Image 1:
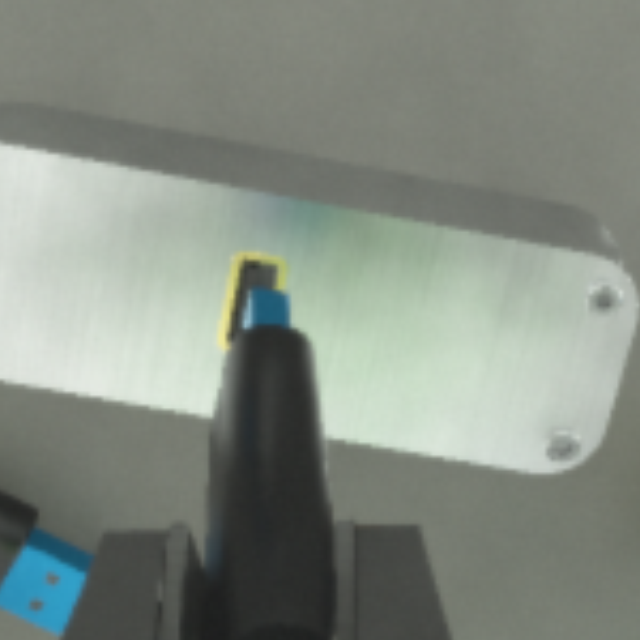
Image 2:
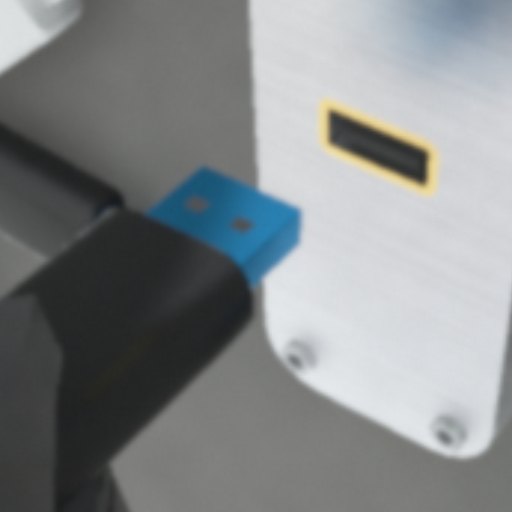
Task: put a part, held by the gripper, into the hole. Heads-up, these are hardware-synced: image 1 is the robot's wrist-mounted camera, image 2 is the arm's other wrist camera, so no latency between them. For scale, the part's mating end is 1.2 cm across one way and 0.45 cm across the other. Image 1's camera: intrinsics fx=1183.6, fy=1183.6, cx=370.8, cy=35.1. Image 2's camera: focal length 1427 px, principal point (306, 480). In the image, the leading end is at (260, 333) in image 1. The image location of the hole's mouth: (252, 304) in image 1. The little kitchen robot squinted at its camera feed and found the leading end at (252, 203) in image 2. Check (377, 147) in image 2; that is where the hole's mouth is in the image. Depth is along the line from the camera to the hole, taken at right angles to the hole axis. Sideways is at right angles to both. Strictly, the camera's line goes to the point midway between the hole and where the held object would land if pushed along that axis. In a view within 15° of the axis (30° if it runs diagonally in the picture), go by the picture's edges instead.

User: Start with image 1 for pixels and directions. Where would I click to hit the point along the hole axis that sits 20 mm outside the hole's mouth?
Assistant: (237, 388)
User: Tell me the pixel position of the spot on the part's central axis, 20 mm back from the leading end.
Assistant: (263, 440)
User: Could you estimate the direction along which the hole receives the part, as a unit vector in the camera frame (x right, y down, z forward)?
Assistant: [-0.01, -0.26, 0.97]
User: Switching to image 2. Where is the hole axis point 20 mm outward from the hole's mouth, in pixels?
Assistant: (266, 260)
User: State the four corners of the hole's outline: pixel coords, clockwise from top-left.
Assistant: (327, 106), (430, 150), (427, 188), (327, 144)
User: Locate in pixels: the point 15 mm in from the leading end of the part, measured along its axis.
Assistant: (161, 284)
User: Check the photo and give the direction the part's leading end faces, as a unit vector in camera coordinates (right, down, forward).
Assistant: [0.54, -0.61, 0.57]
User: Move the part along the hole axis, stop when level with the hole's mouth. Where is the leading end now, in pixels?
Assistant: (338, 119)
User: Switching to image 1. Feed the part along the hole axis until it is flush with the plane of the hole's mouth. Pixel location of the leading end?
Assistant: (270, 273)
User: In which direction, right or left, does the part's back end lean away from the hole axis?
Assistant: right
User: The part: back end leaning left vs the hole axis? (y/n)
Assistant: no
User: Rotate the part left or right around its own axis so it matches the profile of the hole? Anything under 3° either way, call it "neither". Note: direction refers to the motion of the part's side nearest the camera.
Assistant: neither
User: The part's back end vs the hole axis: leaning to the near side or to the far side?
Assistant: far side
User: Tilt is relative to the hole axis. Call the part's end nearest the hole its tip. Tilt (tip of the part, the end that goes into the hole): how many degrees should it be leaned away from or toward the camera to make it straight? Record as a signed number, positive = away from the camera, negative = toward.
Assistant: 2°
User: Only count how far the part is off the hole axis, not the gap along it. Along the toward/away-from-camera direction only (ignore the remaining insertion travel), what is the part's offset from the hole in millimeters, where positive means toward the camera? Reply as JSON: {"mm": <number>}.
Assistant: {"mm": 4.8}
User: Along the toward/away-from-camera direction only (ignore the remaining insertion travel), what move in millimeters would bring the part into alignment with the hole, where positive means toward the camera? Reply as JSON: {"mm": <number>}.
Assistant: {"mm": -4.8}
